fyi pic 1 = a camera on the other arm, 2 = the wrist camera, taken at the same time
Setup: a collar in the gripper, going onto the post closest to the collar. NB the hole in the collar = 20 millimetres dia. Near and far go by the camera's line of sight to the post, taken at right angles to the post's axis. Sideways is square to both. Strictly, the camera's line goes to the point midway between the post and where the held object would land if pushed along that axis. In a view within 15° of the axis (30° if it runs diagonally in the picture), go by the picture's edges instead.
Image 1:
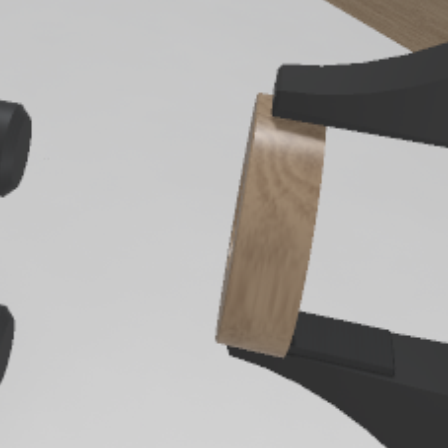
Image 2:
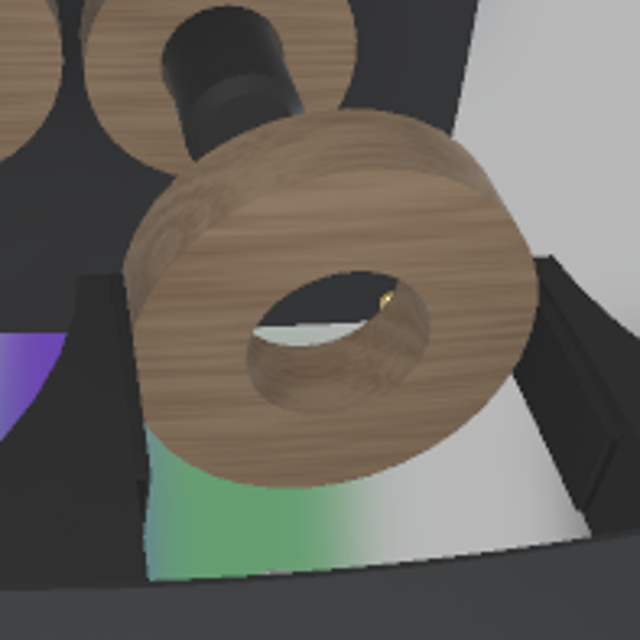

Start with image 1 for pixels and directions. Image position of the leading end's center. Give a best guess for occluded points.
(236, 215)
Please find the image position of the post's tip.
(22, 152)
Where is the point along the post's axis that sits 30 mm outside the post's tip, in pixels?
(178, 182)
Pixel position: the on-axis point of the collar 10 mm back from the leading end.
(293, 226)
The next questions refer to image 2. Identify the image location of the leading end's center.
(316, 278)
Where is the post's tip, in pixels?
(248, 136)
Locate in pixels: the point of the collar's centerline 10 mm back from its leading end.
(336, 337)
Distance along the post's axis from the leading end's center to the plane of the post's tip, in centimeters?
4.1 cm
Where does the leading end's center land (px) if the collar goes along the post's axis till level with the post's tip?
(250, 94)
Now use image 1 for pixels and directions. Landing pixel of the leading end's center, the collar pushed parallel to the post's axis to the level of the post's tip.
(12, 170)
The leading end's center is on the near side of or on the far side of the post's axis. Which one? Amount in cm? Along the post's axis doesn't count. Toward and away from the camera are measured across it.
Near side, 0.6 cm
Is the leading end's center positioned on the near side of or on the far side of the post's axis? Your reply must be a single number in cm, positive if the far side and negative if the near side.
-0.6
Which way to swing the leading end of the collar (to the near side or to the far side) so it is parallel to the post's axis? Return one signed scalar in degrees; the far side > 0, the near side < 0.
0.0
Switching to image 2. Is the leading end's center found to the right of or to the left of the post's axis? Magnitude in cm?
Right, 0.2 cm
